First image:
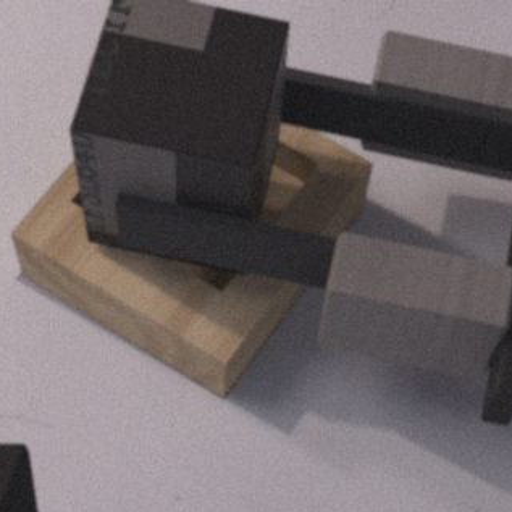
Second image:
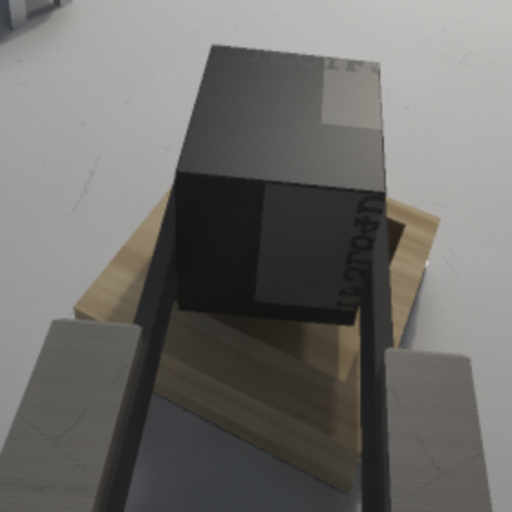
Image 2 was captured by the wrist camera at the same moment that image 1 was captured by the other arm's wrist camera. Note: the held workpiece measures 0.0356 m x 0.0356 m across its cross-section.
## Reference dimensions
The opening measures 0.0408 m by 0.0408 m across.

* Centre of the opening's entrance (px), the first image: [196, 182]
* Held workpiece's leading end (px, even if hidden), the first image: [185, 192]
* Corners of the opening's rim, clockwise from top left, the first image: [173, 79], [319, 163], [222, 292], [70, 201]
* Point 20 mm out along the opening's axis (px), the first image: [196, 128]
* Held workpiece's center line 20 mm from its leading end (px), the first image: [184, 138]
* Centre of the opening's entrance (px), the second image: [293, 256]
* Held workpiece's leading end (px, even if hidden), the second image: [274, 244]
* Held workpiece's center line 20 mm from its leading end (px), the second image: [281, 184]
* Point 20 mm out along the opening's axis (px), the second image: [301, 198]
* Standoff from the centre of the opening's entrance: 1.6 mm
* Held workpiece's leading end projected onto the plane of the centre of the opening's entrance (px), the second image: [274, 249]
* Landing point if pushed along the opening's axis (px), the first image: [185, 196]
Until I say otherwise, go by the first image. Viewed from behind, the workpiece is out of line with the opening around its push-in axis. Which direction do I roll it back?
Clockwise
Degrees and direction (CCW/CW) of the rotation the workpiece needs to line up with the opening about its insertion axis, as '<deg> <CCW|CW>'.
21 CW
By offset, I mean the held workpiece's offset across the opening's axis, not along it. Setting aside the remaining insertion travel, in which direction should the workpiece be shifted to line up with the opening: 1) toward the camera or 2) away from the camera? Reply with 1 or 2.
2
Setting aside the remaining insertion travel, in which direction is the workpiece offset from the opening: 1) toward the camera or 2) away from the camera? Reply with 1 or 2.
1
